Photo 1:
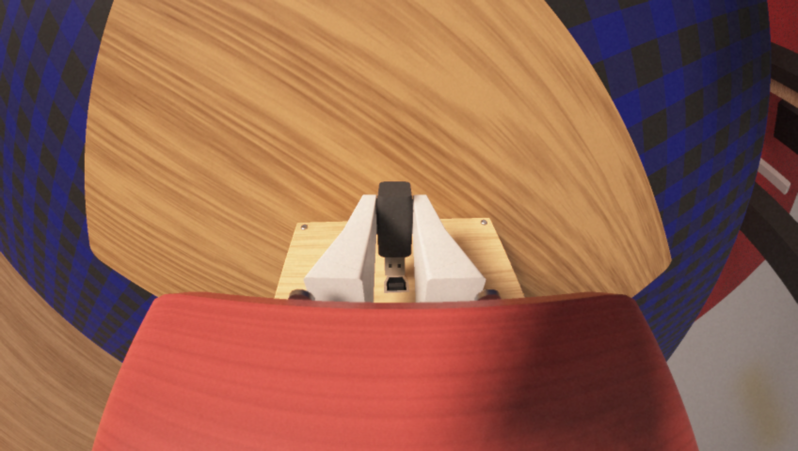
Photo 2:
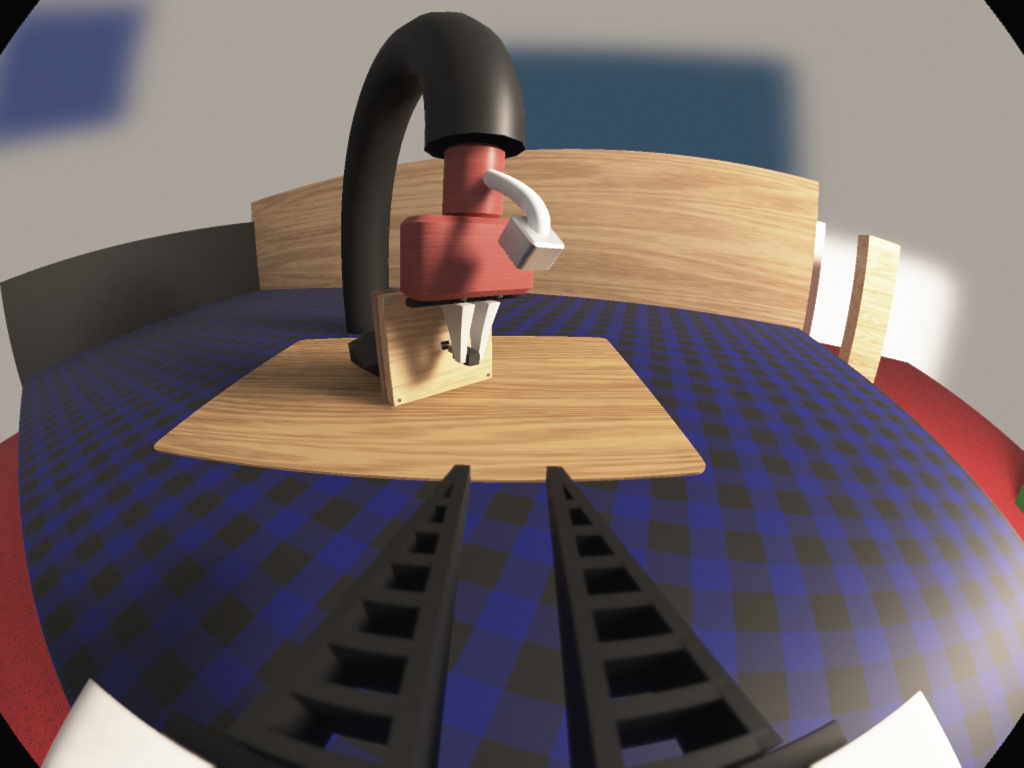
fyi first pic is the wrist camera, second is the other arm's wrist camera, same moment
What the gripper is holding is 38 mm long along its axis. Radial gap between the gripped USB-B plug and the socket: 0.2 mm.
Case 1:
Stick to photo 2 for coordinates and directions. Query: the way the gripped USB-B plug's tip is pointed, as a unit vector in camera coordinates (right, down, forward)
[-0.63, -0.34, 0.69]
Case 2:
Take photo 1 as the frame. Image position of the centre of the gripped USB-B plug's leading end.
[394, 269]
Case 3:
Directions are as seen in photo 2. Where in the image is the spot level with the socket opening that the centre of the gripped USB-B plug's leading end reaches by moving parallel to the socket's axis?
[445, 345]
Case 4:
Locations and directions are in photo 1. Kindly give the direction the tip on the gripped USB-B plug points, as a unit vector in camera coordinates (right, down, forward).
[-0.01, 0.81, 0.59]
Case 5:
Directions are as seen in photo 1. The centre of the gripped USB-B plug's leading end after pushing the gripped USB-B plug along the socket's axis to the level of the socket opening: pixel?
[394, 284]
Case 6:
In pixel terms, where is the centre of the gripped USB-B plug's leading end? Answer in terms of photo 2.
[451, 347]
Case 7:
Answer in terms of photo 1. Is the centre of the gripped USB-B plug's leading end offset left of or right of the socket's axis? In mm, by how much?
0.6 mm left
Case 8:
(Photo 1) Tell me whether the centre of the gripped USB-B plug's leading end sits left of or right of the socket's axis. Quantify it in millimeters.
0.6 mm left
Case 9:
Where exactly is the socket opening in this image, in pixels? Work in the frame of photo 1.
[396, 283]
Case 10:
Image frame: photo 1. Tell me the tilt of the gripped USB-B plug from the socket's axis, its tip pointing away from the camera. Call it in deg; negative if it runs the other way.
-2.2
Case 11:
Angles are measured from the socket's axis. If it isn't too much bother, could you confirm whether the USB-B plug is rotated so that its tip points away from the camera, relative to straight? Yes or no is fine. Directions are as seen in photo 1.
No
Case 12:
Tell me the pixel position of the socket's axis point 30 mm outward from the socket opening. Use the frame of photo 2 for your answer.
[462, 353]
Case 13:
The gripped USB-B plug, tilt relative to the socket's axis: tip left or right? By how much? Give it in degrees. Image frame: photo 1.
0.1° right
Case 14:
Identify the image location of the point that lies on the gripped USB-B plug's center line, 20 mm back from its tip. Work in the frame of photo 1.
[394, 230]
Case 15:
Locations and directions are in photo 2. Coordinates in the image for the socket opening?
[445, 345]
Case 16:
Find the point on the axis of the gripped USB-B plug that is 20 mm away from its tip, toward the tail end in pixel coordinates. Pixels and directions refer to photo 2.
[462, 353]
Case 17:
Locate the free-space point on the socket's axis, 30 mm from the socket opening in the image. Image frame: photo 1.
[396, 230]
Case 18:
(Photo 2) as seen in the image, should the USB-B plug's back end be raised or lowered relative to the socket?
it should be raised.
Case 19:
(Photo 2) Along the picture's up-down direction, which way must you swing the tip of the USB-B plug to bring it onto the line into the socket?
Downward
